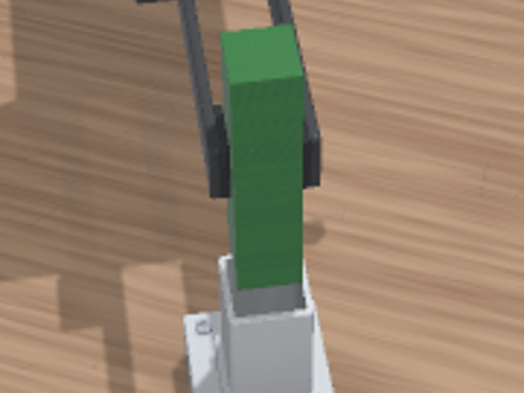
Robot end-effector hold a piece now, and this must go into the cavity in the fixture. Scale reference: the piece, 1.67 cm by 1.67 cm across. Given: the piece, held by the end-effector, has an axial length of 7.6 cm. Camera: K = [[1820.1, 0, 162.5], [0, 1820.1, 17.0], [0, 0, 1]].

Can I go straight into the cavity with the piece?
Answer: Yes. It's lined up and straight, so guide it straight in.
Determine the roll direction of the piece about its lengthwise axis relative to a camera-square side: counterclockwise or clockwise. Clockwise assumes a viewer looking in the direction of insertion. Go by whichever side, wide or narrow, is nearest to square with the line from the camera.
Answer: Counterclockwise
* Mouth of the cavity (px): [265, 284]
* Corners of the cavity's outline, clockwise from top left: [224, 259], [295, 251], [307, 309], [234, 317]
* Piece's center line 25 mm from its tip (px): [263, 198]
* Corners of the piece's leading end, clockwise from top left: [228, 239], [292, 232], [302, 283], [237, 291]
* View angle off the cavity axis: 37.1 degrees
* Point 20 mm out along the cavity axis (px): [264, 235]
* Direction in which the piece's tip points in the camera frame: [0.05, 0.71, 0.70]
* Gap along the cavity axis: 8.9 mm
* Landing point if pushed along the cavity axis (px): [265, 282]
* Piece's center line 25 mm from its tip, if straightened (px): [264, 198]
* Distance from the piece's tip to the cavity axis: 0.6 mm
